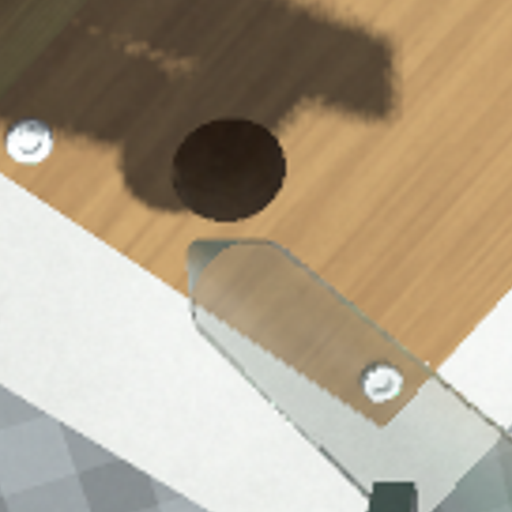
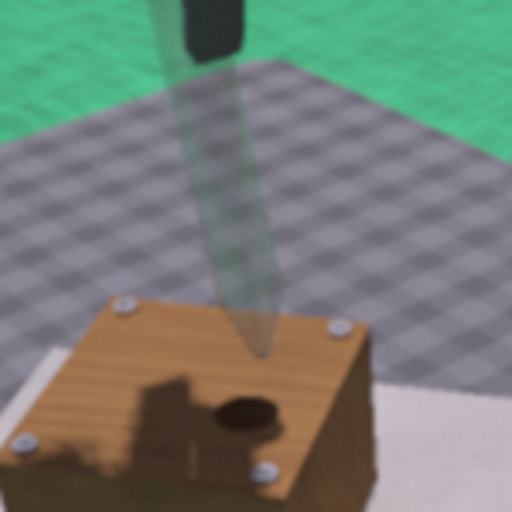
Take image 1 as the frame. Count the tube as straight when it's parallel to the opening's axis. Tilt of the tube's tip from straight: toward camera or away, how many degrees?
Toward, 4.7°
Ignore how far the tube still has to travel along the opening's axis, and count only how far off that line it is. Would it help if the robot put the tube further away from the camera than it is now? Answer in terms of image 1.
No
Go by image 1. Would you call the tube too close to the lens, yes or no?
No
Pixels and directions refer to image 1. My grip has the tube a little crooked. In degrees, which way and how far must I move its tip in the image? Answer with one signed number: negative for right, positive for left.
-19.3°
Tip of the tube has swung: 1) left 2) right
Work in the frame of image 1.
1
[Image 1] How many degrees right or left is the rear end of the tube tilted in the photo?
19.3° right.
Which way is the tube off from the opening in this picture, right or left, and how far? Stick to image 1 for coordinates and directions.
Left, 5.7 mm
